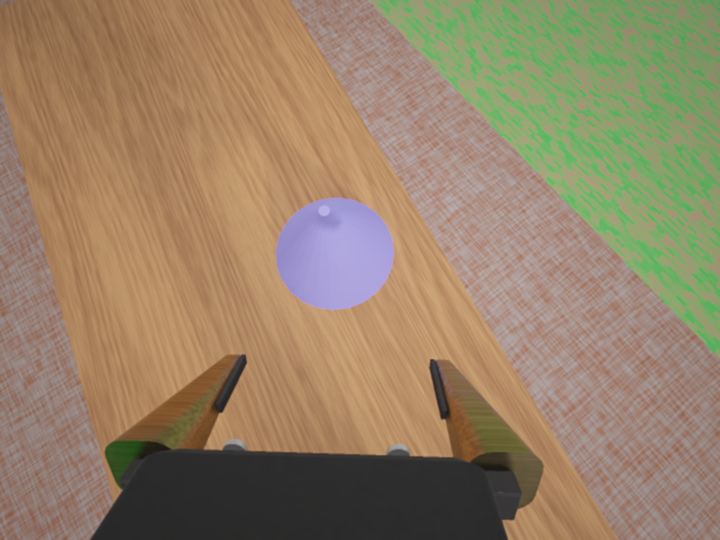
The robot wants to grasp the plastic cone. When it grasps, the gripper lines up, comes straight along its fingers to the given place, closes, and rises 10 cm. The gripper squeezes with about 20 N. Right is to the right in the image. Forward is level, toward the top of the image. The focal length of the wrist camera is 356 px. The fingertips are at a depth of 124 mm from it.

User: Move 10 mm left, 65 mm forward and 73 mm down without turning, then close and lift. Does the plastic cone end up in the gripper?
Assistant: No
